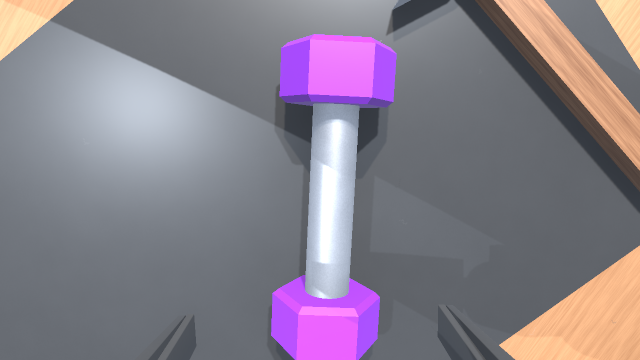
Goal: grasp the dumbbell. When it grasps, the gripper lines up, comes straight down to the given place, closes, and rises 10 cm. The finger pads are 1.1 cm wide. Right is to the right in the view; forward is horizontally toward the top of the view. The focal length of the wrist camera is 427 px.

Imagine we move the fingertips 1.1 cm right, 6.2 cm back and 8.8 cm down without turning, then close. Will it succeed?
No.

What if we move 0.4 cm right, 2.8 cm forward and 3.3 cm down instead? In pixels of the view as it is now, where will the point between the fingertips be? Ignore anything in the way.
(326, 218)

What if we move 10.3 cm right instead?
(630, 322)

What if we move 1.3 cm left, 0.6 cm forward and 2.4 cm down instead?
(282, 280)
